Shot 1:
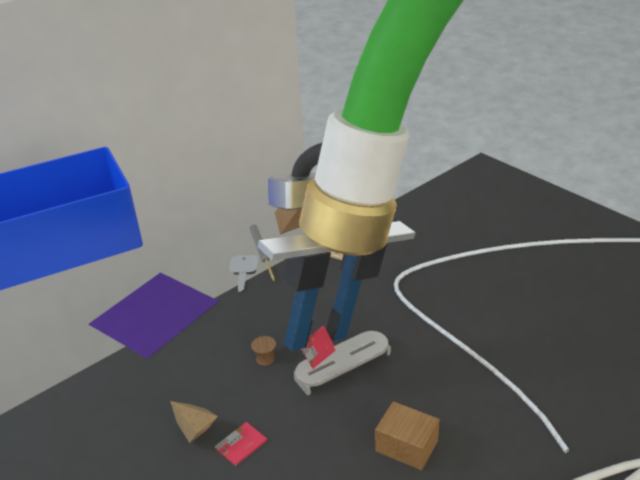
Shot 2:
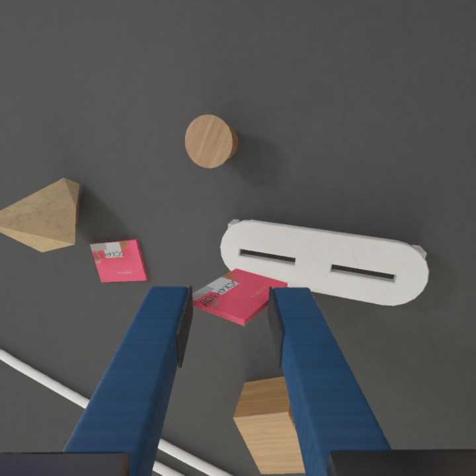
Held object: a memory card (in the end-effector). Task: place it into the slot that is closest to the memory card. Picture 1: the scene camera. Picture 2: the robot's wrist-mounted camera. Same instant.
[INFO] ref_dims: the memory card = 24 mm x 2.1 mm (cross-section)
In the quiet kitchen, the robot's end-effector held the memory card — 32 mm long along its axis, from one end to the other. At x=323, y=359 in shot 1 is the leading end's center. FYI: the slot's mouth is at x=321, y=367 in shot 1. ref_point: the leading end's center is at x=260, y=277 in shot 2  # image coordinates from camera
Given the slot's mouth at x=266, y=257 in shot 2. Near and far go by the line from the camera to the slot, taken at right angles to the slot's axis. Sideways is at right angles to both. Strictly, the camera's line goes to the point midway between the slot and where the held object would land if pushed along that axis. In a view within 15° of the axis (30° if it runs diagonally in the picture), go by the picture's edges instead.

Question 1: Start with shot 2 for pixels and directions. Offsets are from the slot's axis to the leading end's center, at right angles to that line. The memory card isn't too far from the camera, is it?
Yes, it is.
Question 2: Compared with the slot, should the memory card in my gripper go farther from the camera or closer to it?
It should go closer to the camera.
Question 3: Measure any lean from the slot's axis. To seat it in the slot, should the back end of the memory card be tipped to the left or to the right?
right
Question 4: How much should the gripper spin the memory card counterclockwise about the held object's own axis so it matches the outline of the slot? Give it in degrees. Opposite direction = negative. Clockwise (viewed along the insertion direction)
-3
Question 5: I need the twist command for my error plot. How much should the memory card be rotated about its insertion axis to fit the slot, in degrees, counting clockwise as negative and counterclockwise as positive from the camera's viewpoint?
-3°
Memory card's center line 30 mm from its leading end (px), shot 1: x=312, y=337
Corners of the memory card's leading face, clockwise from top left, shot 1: x=311, y=367, x=334, y=349, x=336, y=350, x=313, y=369
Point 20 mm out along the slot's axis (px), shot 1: x=320, y=349
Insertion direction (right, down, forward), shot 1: [0.05, 0.81, 0.59]
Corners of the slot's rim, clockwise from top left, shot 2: x=239, y=249, x=295, y=258, x=294, y=265, x=239, y=256
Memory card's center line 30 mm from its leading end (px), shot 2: x=216, y=308
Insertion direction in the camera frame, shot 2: [0.27, -0.29, 0.92]
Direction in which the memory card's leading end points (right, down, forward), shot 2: [0.55, -0.24, 0.80]
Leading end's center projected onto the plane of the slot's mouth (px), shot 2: x=266, y=265
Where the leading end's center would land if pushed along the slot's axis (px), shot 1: x=324, y=370
